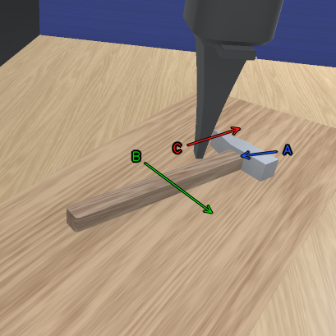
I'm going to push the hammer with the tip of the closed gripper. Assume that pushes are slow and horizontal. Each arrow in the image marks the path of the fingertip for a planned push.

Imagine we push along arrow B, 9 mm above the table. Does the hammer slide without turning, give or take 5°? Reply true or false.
false
